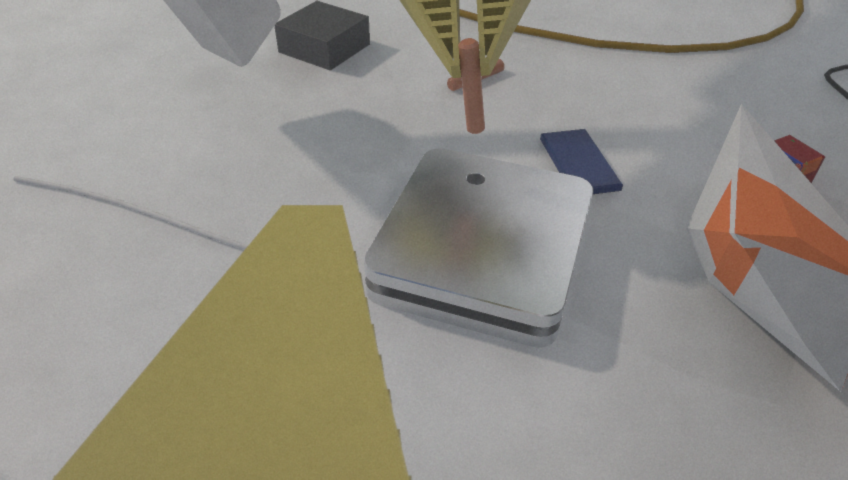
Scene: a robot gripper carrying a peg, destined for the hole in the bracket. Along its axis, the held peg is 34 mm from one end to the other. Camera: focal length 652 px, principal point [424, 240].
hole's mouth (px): [475, 178]
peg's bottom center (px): [476, 130]
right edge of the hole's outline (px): [485, 179]
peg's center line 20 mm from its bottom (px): [471, 80]
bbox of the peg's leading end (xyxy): [469, 126, 482, 134]
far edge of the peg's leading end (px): [476, 126]
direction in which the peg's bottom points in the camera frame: [0.13, 0.72, 0.68]
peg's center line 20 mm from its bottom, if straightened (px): [480, 80]
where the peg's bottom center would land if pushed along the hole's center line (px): [472, 174]

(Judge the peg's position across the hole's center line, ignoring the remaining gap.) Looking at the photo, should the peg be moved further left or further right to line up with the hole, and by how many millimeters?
Further right, 1 mm

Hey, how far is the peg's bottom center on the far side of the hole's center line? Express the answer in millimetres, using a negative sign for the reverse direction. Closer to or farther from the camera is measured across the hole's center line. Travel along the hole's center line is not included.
3
